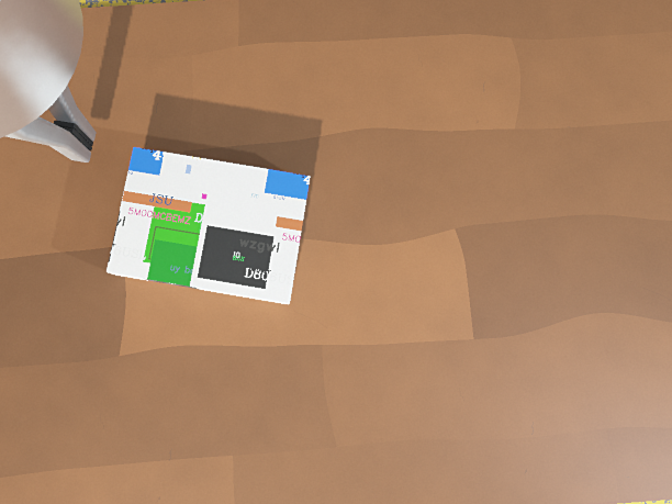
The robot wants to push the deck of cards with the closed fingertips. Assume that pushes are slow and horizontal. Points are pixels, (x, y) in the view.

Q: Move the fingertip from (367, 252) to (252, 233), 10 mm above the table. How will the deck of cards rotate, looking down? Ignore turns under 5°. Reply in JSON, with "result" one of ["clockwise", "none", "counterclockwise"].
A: {"result": "none"}
